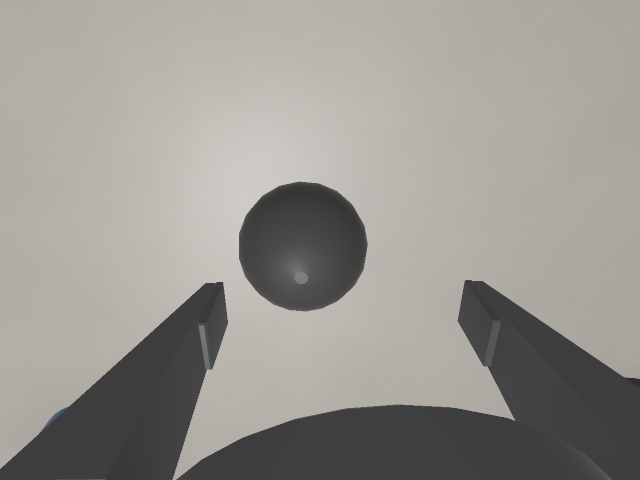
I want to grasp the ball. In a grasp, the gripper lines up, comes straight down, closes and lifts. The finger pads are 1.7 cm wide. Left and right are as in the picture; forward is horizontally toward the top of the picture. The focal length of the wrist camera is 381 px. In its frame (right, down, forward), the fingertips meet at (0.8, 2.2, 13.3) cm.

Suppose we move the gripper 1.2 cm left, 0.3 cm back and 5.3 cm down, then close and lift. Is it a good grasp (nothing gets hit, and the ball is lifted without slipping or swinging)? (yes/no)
yes

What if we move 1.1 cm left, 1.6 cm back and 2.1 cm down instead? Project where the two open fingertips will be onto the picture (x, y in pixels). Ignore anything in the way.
(214, 308) and (411, 306)

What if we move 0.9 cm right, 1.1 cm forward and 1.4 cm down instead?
(254, 255) and (476, 254)

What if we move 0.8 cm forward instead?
(223, 283) and (463, 281)
